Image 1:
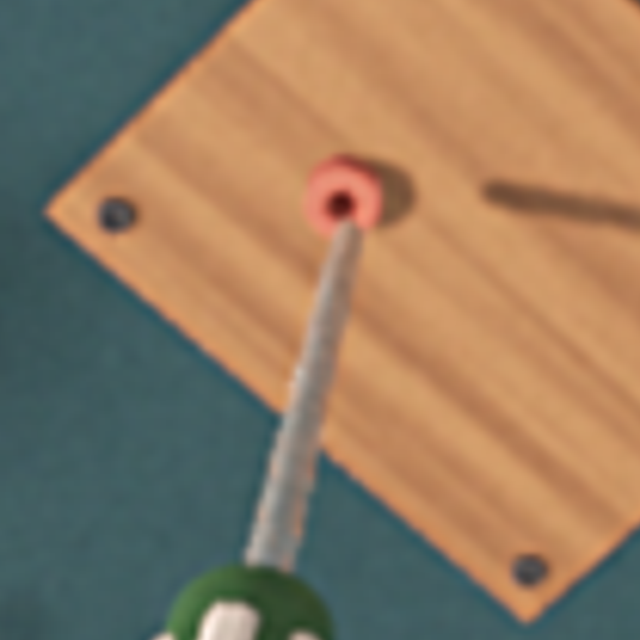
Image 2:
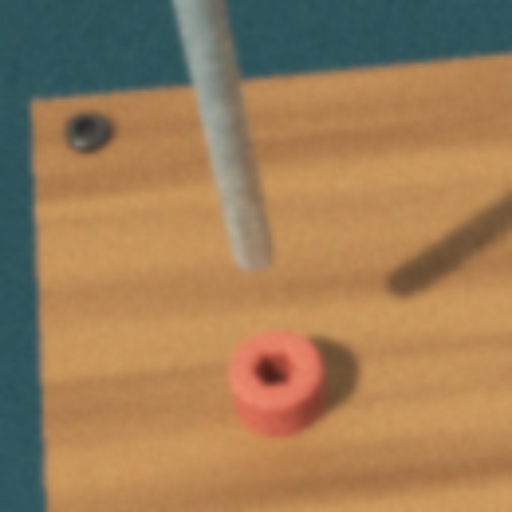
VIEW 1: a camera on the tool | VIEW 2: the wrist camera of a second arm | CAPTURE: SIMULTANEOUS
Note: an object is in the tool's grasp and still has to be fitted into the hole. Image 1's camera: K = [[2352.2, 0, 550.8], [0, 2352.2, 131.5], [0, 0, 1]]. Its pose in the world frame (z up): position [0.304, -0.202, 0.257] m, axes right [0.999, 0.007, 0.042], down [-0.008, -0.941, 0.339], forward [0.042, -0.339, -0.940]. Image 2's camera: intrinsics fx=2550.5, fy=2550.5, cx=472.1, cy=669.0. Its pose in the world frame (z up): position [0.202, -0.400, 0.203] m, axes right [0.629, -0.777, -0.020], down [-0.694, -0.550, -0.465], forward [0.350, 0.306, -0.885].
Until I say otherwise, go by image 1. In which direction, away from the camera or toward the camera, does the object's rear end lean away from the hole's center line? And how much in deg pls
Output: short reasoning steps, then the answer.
Tip at (350, 233)
50 mm back along its center line: (295, 458)
If it were straight, that would be at (328, 451)
The difference has a component of 10.5 px away from the camera
At about 10.26 px/mm, that's 10.5 / 10.26 = 1.0 mm
Its rear end leans asin(1.0 / 50) = 1° that way, so its tip points toward the camera
=> 1° away

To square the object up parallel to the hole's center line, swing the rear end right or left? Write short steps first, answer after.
Tip at (350, 233)
50 mm back along its center line: (295, 458)
If it were straight, that would be at (328, 451)
The difference has a component of 31.7 px left
At about 11.51 px/mm, that's 31.7 / 11.51 = 2.8 mm
Its rear end leans asin(2.8 / 50) = 3° that way, so its tip points right
=> Right

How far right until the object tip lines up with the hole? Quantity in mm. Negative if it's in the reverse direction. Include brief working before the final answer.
Tip at (350, 233), hole at (342, 206)
Gap along the axis ≈ 13.1 mm
Pushed straight in, it lands at (354, 189)
Its miss has a component of 10.5 px right
Scale that way ≈ 8.92 px/mm
Offset = 10.5 / 8.92 = 1.2 mm
=> -1.2

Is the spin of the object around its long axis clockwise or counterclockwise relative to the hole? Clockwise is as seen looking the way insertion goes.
Counterclockwise

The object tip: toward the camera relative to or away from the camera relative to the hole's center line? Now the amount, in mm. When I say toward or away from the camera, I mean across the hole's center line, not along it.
2.2 mm toward

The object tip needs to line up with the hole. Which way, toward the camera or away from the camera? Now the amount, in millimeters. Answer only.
2.2 mm away
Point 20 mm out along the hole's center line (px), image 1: (334, 276)
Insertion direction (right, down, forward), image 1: [-0.04, -0.34, 0.94]
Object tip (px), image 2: (255, 257)
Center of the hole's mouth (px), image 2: (275, 366)
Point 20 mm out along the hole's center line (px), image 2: (254, 231)
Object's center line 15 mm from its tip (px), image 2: (232, 154)
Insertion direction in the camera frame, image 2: [0.02, 0.46, 0.89]
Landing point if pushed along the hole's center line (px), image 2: (268, 344)

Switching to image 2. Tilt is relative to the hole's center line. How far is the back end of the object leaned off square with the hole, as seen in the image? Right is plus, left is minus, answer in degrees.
-2°

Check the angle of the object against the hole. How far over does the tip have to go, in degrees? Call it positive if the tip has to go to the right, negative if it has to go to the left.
-2°
